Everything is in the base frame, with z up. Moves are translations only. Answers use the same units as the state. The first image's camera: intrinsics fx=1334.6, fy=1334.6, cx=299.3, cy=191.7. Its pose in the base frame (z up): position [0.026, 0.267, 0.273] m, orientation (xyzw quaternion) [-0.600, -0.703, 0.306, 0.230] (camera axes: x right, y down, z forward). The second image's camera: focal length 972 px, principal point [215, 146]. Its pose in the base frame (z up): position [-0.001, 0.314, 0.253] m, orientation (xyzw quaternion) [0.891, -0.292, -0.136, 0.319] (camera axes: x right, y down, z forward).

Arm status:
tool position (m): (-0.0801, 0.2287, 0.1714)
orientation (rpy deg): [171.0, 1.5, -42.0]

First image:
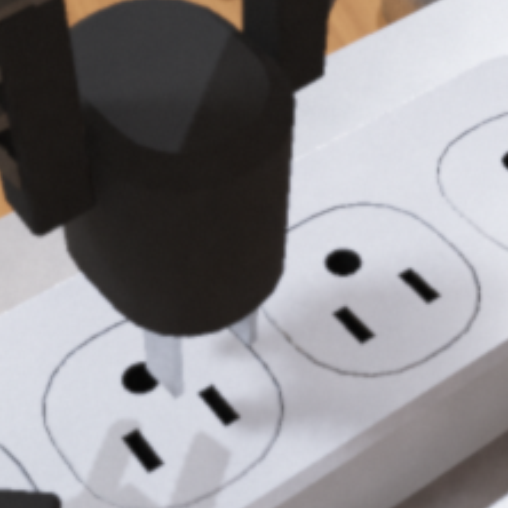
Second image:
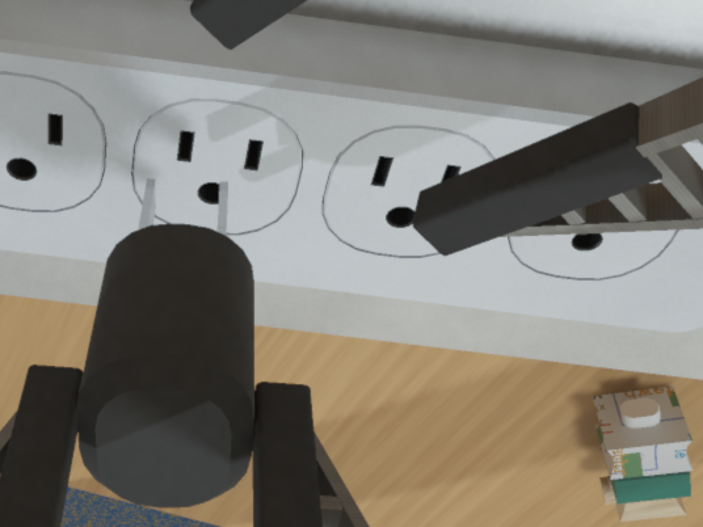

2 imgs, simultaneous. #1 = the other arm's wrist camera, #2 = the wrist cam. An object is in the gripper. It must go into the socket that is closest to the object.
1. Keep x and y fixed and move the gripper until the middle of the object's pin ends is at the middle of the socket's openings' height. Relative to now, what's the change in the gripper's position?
(0.0000, 0.0000, -0.0133)

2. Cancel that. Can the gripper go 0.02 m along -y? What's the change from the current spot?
(0.0000, -0.0200, 0.0000)

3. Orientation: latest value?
[171.0, 1.5, -42.0]
